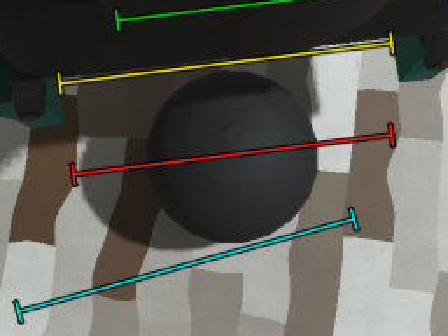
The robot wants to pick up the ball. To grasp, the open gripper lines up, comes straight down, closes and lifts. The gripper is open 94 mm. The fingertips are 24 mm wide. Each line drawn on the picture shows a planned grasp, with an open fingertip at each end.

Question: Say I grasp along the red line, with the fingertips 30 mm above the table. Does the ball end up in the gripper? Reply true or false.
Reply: true
